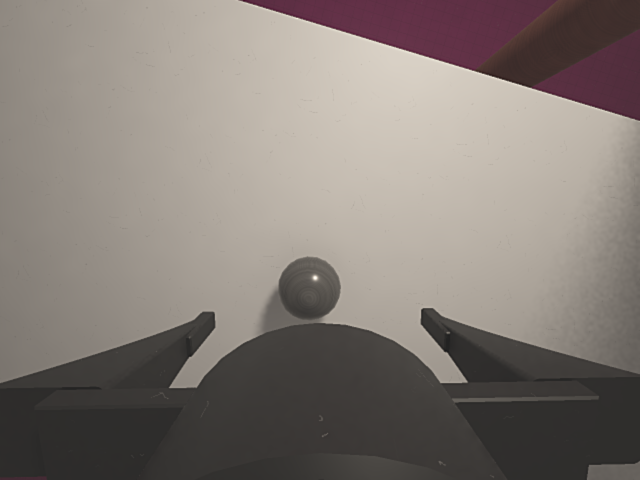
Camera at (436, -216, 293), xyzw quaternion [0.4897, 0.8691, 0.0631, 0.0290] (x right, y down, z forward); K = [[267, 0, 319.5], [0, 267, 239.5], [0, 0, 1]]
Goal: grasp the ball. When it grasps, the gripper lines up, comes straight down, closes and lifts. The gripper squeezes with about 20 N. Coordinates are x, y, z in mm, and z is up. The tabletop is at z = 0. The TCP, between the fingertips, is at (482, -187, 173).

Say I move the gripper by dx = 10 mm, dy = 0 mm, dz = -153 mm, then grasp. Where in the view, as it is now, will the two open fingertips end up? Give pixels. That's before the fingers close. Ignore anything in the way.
(266, 263) and (359, 262)

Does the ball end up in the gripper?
No.
